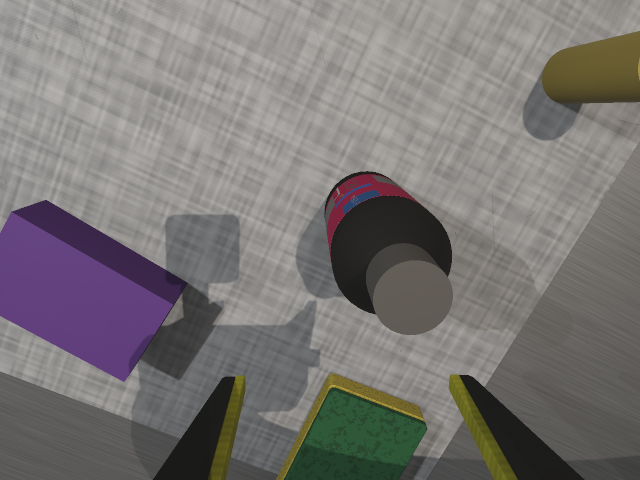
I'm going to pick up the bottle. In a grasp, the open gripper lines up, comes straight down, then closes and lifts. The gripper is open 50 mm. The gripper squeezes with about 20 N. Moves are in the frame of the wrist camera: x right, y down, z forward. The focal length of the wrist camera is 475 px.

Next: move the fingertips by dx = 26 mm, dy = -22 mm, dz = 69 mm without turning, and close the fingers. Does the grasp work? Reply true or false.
true
